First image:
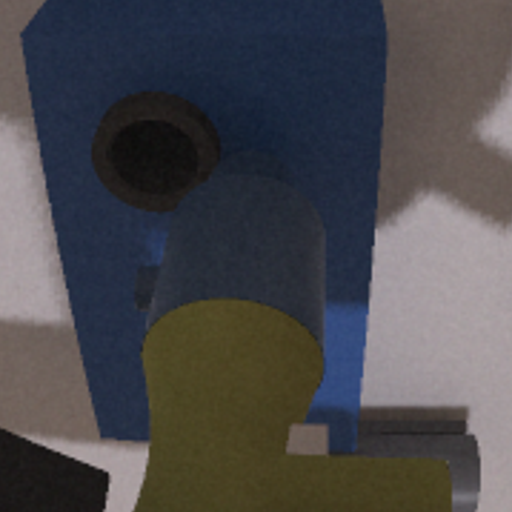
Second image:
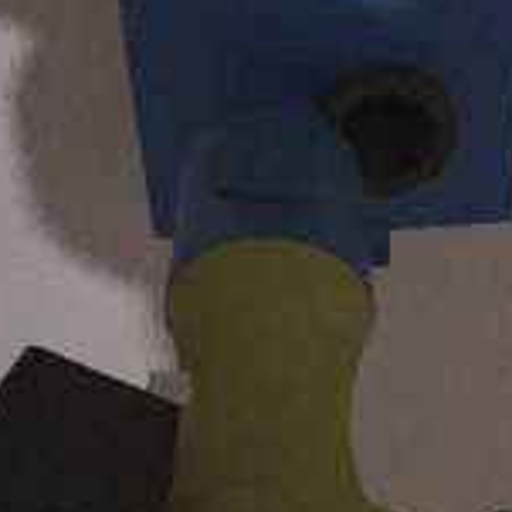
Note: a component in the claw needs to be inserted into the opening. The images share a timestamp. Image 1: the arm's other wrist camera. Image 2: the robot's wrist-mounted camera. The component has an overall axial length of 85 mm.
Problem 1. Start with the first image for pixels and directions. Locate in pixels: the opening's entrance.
[153, 160]
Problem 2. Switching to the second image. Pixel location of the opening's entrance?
[386, 138]
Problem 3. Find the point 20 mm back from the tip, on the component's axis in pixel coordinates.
[270, 240]
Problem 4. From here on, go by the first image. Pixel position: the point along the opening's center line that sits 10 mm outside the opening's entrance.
[138, 208]
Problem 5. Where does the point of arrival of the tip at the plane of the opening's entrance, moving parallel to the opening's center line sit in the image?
[253, 182]
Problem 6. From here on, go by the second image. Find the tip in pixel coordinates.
[273, 123]
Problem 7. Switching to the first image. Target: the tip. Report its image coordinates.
[253, 183]
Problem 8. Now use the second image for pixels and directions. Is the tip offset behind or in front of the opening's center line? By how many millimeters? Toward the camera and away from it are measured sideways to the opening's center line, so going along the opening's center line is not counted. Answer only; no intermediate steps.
In front, 3.2 mm
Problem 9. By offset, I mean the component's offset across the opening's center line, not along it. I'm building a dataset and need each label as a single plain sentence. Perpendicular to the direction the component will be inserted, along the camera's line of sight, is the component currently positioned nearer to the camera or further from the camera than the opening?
It is positioned nearer to the camera.
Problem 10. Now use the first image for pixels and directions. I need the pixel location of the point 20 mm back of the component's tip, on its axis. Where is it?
[240, 292]
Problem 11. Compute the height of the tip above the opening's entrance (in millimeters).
0.2 mm
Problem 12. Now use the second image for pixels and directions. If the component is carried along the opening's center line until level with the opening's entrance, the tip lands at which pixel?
[273, 122]
